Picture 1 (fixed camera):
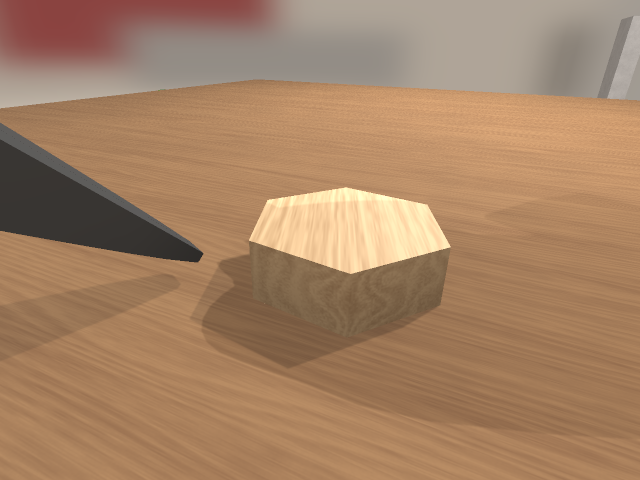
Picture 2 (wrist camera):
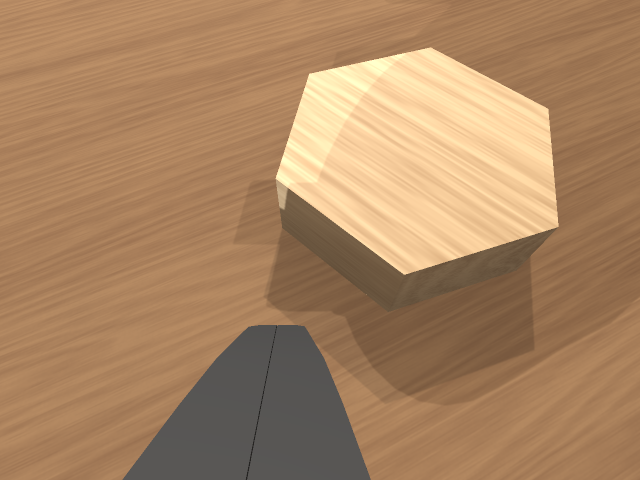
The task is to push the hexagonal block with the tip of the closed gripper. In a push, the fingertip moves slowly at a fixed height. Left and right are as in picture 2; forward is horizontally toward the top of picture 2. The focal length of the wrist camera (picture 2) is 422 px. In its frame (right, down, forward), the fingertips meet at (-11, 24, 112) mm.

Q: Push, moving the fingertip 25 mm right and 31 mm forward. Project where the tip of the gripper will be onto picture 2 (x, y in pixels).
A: (364, 230)

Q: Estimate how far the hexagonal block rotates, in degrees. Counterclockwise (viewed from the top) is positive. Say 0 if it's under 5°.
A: 0

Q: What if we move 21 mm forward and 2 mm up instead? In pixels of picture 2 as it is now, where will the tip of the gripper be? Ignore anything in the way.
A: (280, 257)
